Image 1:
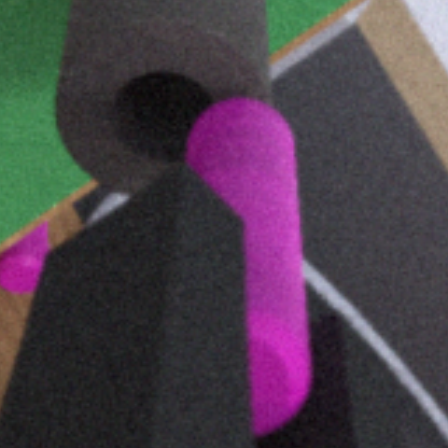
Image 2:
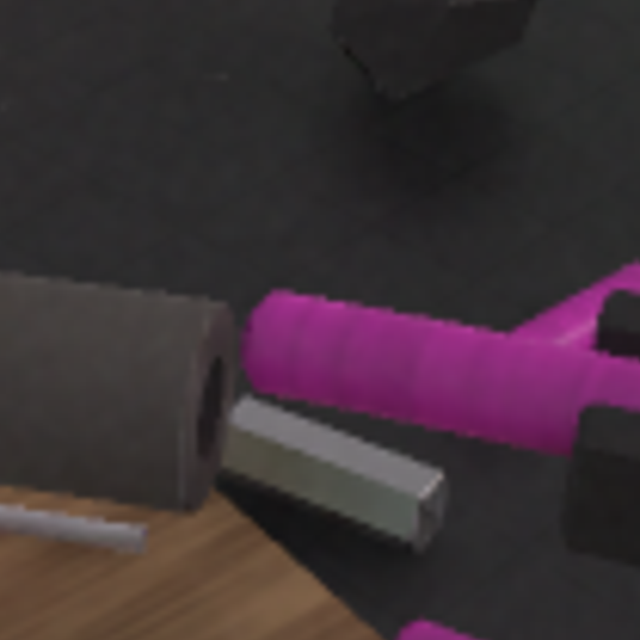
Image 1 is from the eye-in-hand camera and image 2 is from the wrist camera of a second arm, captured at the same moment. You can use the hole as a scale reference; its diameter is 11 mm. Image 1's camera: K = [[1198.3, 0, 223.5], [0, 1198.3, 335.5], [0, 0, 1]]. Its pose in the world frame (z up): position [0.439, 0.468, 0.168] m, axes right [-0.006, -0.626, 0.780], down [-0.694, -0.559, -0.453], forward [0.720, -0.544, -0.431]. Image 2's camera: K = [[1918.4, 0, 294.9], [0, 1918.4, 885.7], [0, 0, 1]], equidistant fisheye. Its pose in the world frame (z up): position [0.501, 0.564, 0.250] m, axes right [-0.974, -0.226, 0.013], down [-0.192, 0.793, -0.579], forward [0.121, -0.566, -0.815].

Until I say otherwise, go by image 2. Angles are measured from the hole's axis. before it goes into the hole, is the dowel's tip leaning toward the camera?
no
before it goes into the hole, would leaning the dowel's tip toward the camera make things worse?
no
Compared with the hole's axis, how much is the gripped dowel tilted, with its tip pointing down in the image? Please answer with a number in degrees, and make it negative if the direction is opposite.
-2
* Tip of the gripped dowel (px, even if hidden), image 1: (241, 144)
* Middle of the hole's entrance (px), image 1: (163, 118)
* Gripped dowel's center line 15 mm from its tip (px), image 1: (238, 202)
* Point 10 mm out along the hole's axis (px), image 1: (160, 176)
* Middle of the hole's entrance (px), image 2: (210, 409)
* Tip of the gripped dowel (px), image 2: (259, 339)
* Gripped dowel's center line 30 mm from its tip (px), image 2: (534, 394)
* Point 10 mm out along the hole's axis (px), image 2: (305, 424)
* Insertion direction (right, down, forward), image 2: [-0.97, -0.19, 0.12]
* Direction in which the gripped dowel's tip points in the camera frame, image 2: [-0.89, -0.28, 0.35]
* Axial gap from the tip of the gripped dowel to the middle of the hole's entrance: 3.8 mm
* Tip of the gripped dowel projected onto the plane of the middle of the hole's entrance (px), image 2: (223, 334)
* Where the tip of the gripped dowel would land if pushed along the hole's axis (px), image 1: (240, 123)
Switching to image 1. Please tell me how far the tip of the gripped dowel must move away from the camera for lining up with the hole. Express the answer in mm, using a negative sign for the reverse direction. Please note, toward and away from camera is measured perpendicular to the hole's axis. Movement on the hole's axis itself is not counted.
-0.5
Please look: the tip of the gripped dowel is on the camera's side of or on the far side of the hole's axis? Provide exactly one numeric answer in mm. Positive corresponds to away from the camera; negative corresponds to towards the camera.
+0.5
